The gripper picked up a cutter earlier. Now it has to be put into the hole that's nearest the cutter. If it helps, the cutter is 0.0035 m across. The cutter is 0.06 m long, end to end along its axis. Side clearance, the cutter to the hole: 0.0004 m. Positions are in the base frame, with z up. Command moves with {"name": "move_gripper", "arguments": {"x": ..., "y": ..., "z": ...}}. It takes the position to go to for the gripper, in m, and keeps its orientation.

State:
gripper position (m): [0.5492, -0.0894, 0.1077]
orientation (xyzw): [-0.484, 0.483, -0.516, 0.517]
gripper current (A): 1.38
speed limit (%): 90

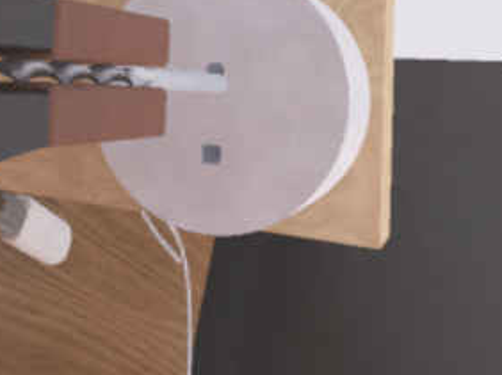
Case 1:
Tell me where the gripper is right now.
[0.5492, -0.0894, 0.1077]
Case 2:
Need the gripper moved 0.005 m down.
{"name": "move_gripper", "arguments": {"x": 0.5492, "y": -0.0894, "z": 0.1027}}
